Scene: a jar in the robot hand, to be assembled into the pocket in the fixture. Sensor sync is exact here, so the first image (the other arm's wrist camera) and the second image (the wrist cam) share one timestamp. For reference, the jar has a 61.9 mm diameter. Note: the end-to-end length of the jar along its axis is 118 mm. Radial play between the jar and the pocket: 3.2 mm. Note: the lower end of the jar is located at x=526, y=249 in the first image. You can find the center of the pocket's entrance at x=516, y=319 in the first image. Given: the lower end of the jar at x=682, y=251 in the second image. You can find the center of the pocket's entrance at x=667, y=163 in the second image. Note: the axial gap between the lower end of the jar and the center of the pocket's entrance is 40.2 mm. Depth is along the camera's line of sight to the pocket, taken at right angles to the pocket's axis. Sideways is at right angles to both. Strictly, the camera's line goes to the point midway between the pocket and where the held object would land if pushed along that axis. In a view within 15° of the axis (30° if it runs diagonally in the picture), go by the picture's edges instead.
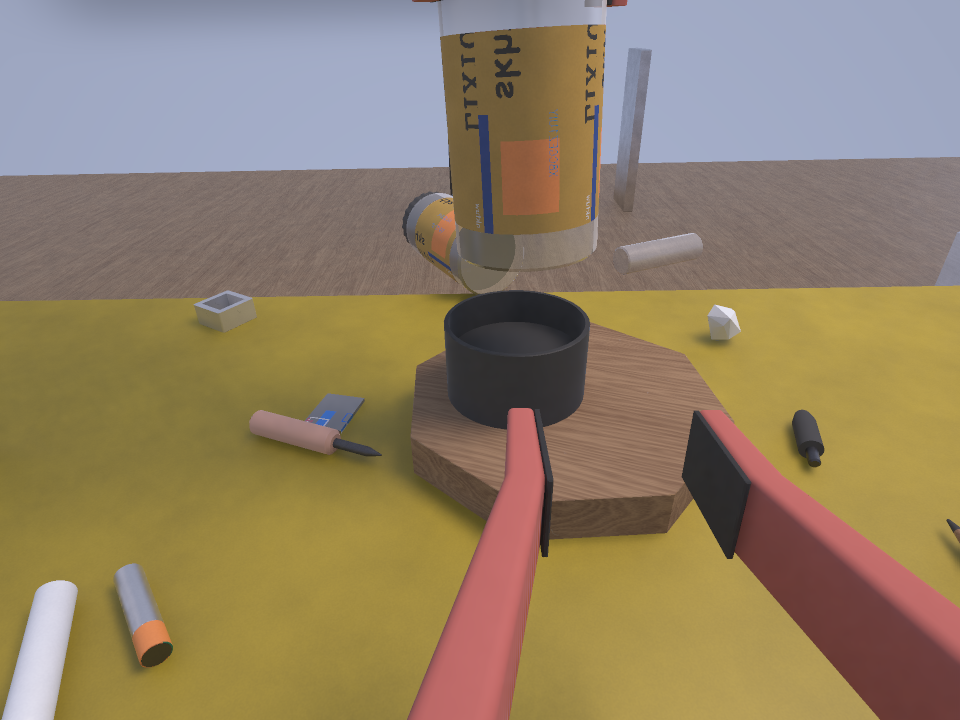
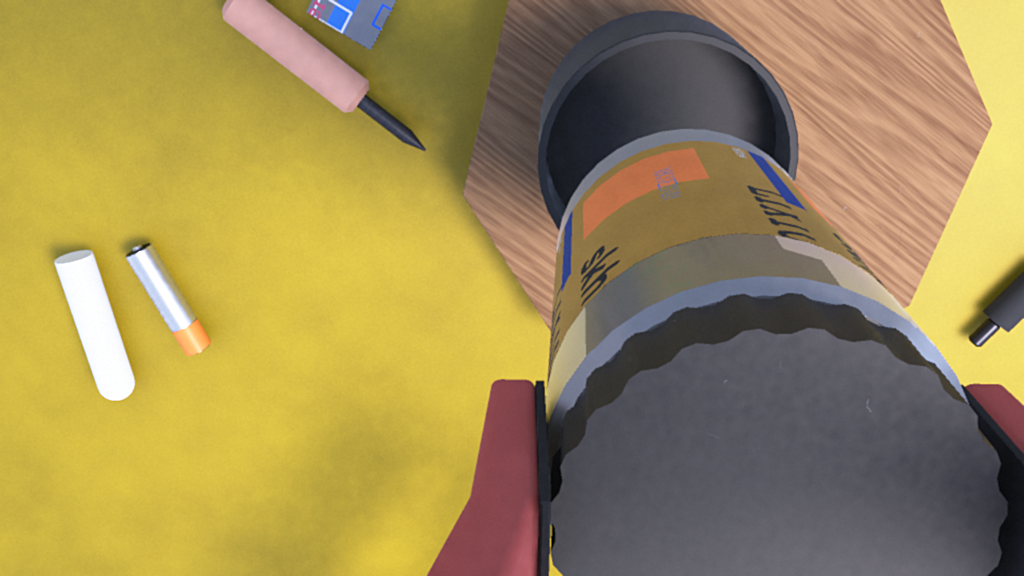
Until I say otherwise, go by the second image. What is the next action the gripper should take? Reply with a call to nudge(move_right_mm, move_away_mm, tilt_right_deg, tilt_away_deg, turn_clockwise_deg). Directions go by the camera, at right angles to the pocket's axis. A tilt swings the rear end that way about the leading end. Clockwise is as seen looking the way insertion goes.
nudge(4.4, -10.3, 0, 3, 0)
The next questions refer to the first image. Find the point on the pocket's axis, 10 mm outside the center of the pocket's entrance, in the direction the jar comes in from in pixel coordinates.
x=516, y=301
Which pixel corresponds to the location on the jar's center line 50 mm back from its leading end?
x=523, y=130
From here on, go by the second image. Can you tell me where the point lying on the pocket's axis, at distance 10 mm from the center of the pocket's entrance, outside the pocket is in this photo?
x=671, y=173
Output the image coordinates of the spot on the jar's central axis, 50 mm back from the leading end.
x=707, y=330
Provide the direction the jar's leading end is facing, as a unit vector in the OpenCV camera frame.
[0.07, -0.35, 0.94]
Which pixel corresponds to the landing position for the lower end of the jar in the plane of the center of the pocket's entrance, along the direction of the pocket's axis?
x=664, y=201
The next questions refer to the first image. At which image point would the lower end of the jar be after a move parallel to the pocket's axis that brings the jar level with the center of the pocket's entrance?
x=524, y=329
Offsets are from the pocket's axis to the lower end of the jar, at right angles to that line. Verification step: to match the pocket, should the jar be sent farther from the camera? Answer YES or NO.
YES
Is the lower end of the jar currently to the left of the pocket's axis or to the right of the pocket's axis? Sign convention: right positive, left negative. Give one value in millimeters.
4
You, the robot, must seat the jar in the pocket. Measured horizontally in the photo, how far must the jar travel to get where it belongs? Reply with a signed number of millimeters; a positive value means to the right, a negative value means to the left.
-4 mm
